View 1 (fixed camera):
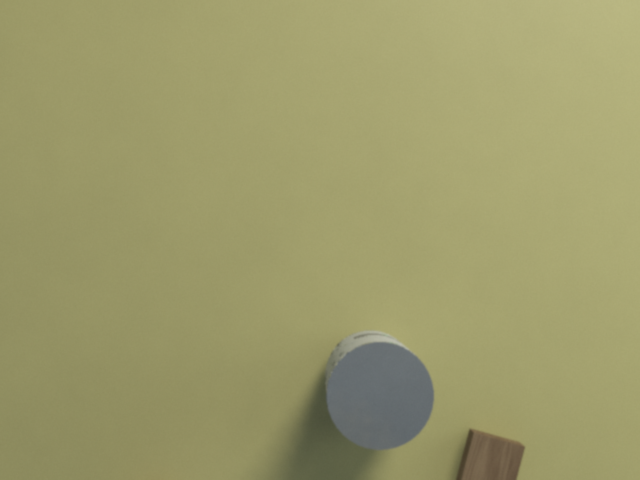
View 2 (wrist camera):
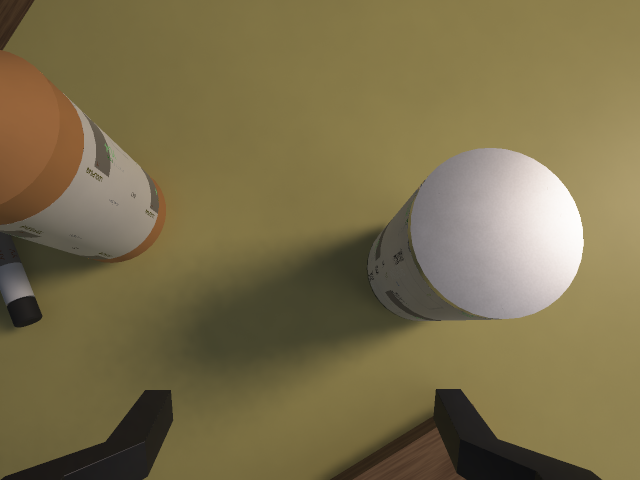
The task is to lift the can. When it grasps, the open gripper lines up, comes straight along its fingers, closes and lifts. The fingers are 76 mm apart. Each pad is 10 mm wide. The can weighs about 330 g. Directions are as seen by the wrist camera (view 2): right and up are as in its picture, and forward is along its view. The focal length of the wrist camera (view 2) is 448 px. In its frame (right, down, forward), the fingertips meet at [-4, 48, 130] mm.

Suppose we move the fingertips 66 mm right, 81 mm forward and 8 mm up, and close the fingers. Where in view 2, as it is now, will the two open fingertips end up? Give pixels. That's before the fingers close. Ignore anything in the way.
[369, 325] and [529, 325]

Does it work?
No.

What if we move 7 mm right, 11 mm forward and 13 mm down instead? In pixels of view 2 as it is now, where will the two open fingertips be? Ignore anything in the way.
[205, 434] and [446, 433]

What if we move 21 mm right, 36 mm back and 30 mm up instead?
[217, 326] and [577, 326]

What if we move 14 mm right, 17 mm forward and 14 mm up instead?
[231, 344] and [462, 344]

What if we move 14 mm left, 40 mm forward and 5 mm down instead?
[169, 379] and [370, 379]

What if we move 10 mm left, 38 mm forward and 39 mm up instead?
[180, 261] and [383, 263]

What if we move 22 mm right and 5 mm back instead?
[246, 411] and [516, 410]

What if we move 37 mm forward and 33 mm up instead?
[204, 279] and [409, 280]
